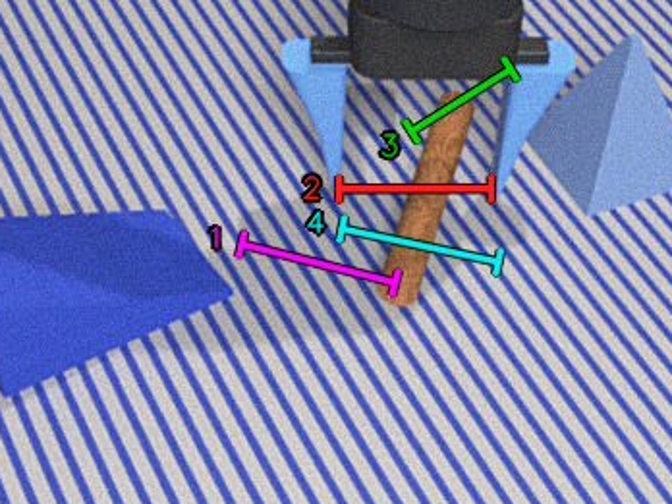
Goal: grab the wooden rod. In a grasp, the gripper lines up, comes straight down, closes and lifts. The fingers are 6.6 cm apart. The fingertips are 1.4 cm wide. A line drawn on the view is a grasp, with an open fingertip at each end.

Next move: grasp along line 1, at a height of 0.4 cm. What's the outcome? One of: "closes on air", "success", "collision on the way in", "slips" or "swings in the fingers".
collision on the way in
